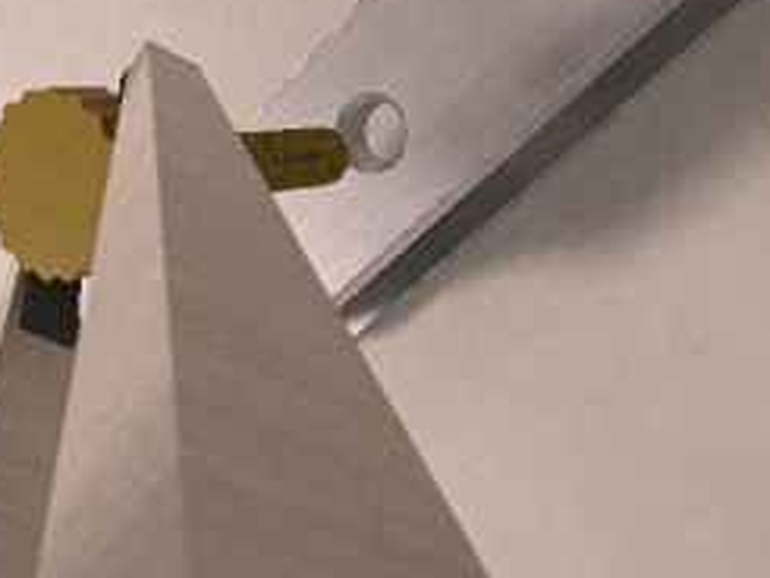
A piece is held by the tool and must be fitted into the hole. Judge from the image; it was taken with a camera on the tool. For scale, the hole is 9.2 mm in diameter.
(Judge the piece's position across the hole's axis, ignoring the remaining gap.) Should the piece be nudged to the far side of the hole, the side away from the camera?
Yes
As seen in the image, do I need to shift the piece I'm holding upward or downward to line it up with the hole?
upward
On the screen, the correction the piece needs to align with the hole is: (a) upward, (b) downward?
(a) upward
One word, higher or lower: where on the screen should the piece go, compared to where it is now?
higher
